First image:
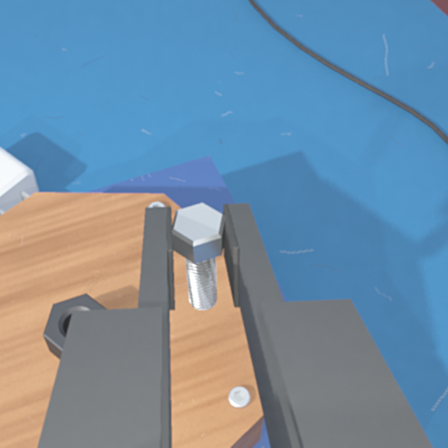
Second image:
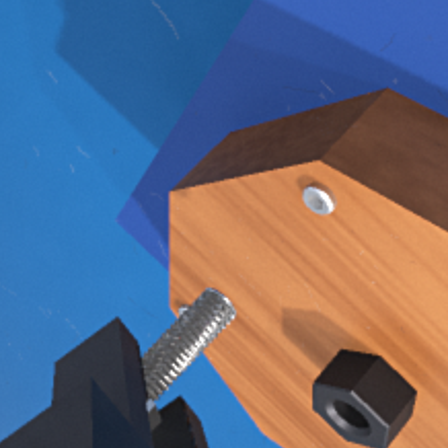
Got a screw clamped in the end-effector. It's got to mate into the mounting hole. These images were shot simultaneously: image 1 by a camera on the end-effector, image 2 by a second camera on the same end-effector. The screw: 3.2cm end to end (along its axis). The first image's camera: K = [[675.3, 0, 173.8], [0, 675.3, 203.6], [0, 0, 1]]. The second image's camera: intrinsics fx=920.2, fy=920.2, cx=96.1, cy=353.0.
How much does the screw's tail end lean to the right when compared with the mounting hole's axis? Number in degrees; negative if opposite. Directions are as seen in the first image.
-1

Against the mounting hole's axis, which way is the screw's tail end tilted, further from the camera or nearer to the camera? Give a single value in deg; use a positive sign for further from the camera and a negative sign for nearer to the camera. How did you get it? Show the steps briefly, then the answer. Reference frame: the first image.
If it were straight, the screw would be seen about 30° from end-on
It's seen about 35° from end-on
Its tail end leans 35 - 30 = 5° further from the camera, so its tip points nearer to the camera
Final answer: 5

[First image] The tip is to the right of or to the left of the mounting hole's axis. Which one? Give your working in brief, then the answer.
Tip at (203, 299), mounting hole at (76, 322)
Gap along the axis ≈ 5.2 mm
Pushed straight in, it lands at (203, 308)
Its miss has a component of 127.1 px to the right
Scale that way ≈ 3.55 px/mm
Offset = 127.1 / 3.55 = 35.8 mm
Final answer: Right

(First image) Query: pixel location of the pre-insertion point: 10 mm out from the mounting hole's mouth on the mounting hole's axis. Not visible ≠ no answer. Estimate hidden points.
(71, 304)

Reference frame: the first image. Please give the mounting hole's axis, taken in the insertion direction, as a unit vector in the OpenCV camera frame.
[0.04, 0.62, 0.78]

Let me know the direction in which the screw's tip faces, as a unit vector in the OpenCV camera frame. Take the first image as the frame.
[0.07, 0.68, 0.73]

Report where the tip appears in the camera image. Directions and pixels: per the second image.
(221, 301)

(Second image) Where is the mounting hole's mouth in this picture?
(347, 417)

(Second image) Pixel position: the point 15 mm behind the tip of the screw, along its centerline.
(169, 357)

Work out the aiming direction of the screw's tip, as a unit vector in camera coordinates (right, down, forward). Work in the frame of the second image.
[0.68, -0.70, 0.24]

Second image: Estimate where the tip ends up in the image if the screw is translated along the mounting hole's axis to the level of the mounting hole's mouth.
(237, 283)
